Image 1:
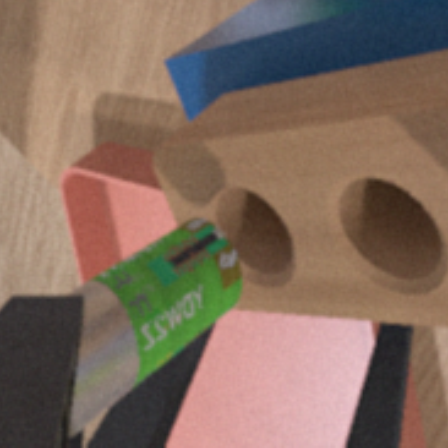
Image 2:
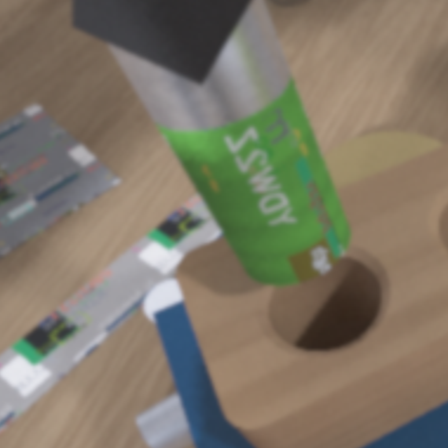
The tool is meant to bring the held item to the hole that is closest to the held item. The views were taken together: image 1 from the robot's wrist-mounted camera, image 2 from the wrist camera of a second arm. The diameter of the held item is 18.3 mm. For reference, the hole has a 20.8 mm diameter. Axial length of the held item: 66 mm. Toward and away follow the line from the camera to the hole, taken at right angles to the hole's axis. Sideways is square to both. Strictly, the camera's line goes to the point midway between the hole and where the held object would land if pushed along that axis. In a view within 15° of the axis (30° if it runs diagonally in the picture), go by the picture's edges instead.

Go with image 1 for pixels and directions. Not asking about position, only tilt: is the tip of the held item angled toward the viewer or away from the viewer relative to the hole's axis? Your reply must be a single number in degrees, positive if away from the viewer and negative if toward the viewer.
5
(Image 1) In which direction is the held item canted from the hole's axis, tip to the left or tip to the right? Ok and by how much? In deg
11° right
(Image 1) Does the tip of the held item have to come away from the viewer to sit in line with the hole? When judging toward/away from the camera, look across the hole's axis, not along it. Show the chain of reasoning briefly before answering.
Image 1: tip at [210, 262], hole at [248, 235]
Image 2: tip at [297, 246], hole at [323, 295]
Let g be the gap along the axis, d the offset away from image 1's camera, and s the offset to the right in image 1
s ≈ -2.4 mm
In image 1 it looks 9.5 mm out along the axis: 0.78 g + 0.63 d + 0.01 s = 9.5
In image 2 it looks 9.2 mm out along the axis: 0.57 g - 0.47 d - 0.68 s = 9.2
Solving: g = 12.7 mm, d = -0.7 mm
=> Yes
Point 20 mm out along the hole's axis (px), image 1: [196, 298]
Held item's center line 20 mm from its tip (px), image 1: [140, 311]
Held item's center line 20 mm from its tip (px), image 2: [248, 145]
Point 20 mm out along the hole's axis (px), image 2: [295, 227]
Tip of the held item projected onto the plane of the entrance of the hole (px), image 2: [315, 287]
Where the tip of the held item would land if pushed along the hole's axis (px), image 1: [242, 225]
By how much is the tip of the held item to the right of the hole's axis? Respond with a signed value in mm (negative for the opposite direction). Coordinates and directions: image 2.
-0.8
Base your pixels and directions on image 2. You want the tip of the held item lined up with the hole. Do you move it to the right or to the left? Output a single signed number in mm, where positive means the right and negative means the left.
0.8
